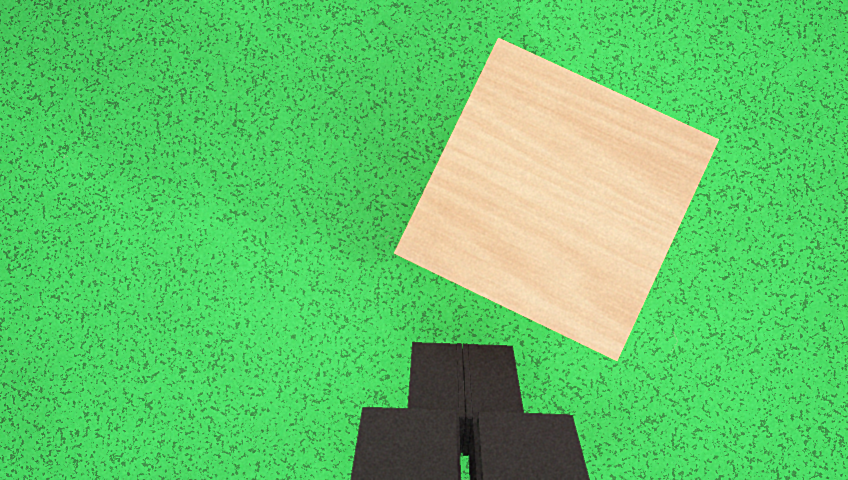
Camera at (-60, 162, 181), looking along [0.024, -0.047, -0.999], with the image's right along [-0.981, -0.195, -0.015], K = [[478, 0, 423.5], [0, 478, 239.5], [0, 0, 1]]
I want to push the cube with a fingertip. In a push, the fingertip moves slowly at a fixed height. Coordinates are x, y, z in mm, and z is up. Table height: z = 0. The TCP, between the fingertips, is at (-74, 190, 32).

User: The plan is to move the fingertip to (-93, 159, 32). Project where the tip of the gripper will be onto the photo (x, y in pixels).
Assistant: (539, 275)

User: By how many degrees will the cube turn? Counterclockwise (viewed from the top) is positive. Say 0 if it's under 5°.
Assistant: 25

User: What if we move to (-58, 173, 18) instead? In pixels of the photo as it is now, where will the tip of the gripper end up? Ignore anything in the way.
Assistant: (420, 294)

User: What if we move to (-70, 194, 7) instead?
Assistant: (442, 356)
